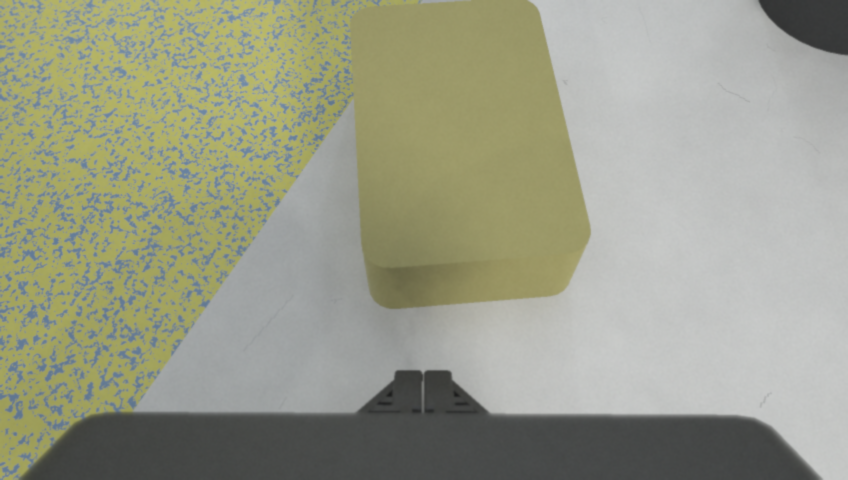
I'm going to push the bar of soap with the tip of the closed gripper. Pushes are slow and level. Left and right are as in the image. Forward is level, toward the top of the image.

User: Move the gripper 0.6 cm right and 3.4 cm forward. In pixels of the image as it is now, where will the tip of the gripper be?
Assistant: (449, 252)

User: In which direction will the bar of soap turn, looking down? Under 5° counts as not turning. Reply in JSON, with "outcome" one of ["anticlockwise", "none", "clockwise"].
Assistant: {"outcome": "none"}
